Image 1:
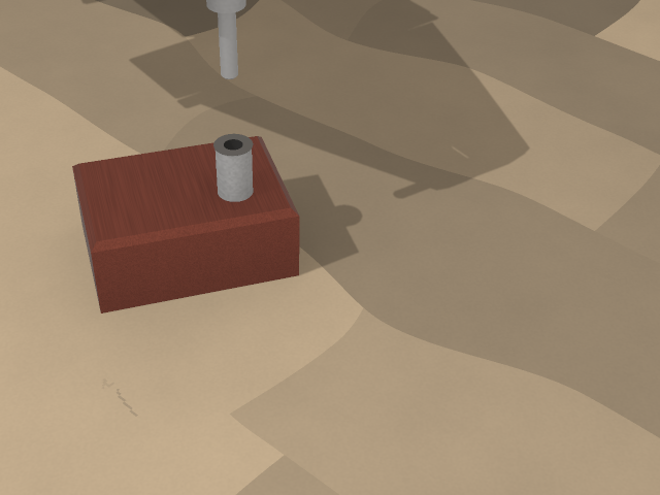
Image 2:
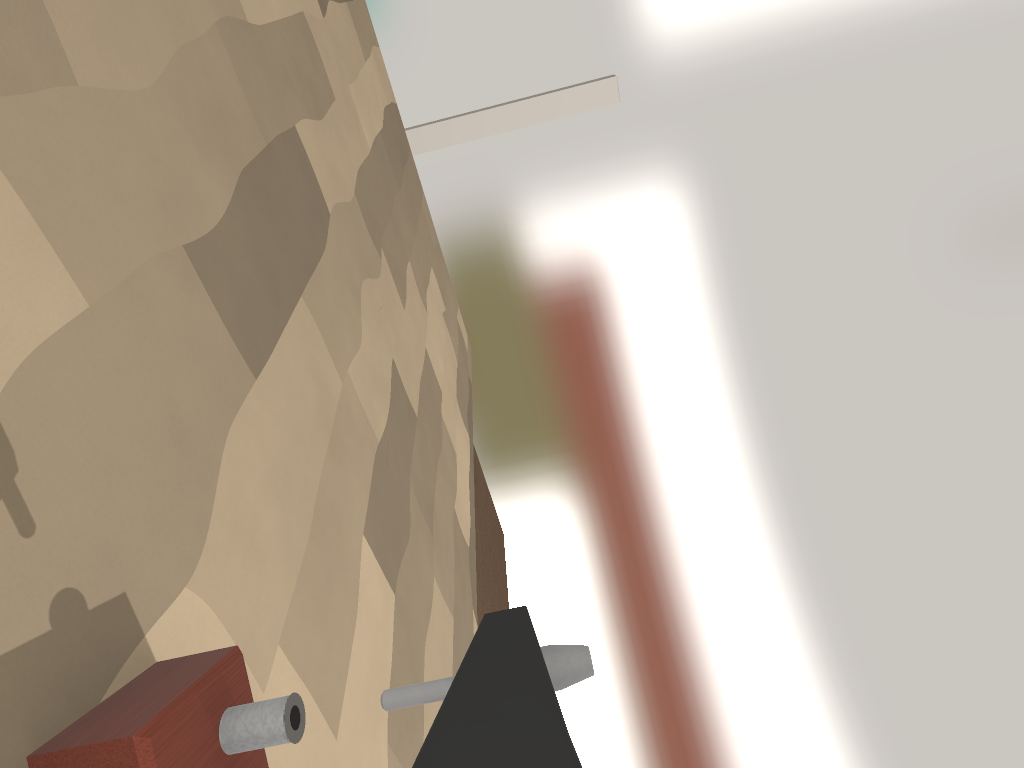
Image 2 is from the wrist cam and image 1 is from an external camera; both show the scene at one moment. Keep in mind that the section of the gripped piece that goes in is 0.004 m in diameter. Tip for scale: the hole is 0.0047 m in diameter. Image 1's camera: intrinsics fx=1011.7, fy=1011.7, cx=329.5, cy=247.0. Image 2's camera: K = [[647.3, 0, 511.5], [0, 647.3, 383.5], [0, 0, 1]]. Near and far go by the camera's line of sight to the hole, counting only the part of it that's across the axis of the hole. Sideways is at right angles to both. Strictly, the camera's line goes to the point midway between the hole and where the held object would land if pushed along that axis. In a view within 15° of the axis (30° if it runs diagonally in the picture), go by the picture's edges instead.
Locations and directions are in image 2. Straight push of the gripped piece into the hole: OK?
Yes. It's lined up and straight, so guide it straight in.
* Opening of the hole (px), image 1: (233,144)
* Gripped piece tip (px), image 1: (229,76)
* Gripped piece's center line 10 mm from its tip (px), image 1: (227,37)
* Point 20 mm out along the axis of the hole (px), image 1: (230,72)
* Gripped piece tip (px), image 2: (382,701)
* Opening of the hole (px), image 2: (295,717)
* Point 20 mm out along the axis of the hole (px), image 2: (388,699)
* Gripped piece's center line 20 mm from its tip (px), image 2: (478,682)
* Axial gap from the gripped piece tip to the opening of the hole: 18.8 mm
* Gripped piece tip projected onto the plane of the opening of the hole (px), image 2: (295,718)
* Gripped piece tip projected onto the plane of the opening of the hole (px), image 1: (232,144)
